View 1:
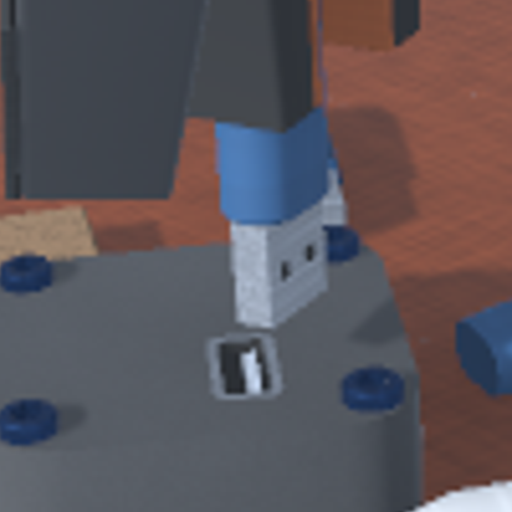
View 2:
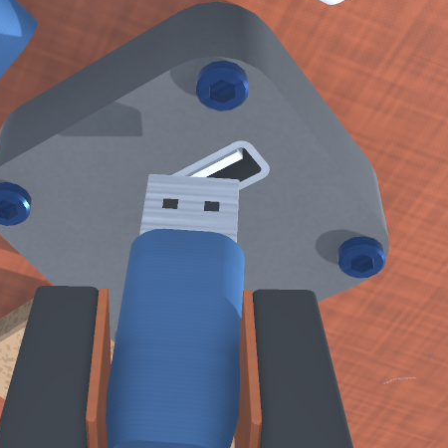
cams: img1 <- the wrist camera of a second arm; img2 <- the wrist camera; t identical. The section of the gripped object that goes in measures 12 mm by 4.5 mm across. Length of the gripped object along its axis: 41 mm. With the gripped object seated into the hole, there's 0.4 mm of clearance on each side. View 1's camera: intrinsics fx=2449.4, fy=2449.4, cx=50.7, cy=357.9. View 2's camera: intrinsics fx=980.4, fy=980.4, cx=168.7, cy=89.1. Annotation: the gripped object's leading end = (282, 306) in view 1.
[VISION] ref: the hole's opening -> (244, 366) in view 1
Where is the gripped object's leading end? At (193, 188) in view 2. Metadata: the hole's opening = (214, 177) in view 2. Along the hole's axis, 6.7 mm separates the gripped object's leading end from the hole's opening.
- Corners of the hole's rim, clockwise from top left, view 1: (215, 342), (262, 338), (273, 391), (224, 395)
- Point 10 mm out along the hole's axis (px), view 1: (238, 284)
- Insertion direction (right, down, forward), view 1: [0.10, 0.89, 0.45]
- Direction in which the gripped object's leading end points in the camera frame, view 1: [0.10, 0.91, 0.41]
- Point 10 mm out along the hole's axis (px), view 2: (214, 226)
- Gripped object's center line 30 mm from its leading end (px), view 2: (175, 373)
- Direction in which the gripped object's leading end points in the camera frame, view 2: [0.09, -0.59, 0.80]
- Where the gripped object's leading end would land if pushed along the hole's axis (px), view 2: (194, 156)
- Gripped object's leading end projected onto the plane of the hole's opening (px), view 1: (286, 361)
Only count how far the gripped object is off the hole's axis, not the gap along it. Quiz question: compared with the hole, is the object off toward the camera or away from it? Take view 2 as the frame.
Toward it
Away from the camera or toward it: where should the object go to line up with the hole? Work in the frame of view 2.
Away from it
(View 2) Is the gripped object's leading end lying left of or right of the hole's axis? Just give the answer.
Left
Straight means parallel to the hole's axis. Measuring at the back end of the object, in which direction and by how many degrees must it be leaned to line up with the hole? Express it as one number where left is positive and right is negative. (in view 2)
-3°
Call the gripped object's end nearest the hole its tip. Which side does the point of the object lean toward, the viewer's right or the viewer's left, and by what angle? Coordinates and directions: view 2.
The viewer's right, 3°
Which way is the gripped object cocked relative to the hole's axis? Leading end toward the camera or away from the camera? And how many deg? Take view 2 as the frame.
Toward, 2°
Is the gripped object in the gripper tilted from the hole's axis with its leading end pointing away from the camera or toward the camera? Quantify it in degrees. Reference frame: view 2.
Toward, 2°
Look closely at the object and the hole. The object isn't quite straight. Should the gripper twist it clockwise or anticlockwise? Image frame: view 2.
anticlockwise
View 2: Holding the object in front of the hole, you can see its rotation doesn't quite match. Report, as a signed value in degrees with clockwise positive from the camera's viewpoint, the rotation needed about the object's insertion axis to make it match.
-36 degrees
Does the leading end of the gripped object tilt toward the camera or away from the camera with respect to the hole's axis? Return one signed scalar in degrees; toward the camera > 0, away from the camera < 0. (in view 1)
3
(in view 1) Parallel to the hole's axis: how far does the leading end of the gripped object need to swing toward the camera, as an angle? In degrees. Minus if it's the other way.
-3
